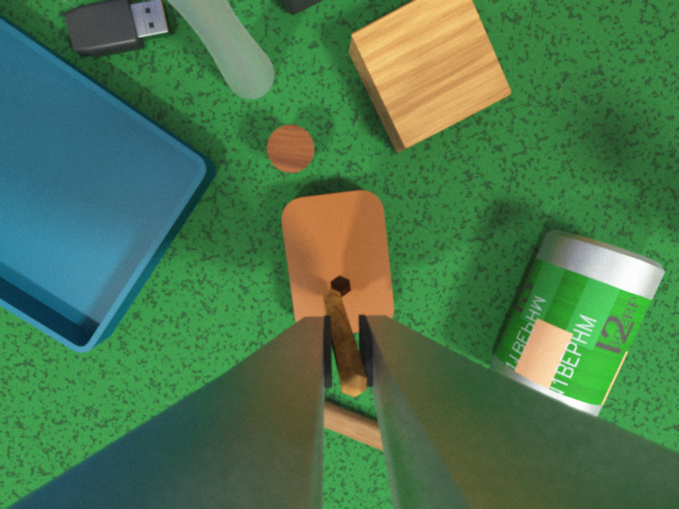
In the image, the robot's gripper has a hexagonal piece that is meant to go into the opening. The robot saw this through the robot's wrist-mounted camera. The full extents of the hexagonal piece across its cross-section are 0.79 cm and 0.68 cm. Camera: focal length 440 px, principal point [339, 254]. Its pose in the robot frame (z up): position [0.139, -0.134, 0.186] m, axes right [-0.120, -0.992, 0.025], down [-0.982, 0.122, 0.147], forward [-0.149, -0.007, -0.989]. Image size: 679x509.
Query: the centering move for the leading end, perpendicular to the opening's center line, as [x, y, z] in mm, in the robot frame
[2.2, -4.1, 0.0]
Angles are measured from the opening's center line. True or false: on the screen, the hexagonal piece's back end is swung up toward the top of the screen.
False
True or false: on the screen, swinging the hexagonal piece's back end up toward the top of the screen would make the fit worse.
False
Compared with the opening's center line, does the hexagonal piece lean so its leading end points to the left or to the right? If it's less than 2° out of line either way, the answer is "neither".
Left
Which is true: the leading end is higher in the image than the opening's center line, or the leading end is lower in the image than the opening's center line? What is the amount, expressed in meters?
0.0027 m lower
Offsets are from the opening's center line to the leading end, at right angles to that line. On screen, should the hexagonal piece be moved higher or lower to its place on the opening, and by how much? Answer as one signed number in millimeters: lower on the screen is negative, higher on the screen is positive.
+2.7 mm
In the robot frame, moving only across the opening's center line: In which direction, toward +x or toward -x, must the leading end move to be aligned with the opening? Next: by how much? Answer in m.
0.0022 m +x
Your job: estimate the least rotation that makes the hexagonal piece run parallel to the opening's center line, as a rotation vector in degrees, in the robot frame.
[-5, 13, 0]
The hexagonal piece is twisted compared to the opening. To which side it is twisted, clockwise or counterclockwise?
Clockwise
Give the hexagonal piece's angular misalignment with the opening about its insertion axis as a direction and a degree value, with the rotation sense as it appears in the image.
clockwise 6 deg
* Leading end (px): [331, 297]
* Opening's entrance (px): [340, 286]
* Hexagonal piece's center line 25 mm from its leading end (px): [339, 330]
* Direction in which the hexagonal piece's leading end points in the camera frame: [-0.13, -0.35, 0.93]
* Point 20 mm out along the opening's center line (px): [342, 298]
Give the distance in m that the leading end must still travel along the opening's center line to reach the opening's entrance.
Unclear from nearly end-on: probably 0.0000 to 0.0140 m. A look from the side would help.
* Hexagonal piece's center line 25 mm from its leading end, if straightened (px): [331, 316]
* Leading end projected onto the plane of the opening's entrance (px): [331, 293]
